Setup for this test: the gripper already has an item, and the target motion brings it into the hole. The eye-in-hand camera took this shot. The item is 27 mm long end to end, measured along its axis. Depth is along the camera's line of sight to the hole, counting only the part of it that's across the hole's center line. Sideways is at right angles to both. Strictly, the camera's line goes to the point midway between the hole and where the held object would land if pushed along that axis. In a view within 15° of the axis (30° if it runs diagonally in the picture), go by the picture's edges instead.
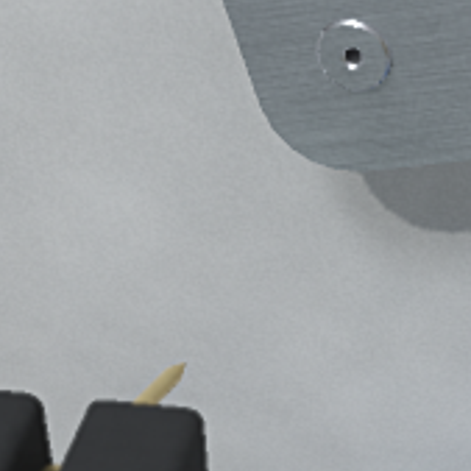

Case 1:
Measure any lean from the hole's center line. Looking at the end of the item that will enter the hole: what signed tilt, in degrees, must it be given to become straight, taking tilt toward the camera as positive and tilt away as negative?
11°
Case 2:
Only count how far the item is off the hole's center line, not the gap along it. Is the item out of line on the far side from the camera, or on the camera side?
On the camera side, 0.8 mm.
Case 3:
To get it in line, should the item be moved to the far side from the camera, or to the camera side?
To the far side from the camera, 0.8 mm.
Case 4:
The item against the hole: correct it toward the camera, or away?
away
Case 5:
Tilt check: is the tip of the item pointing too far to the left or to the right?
right
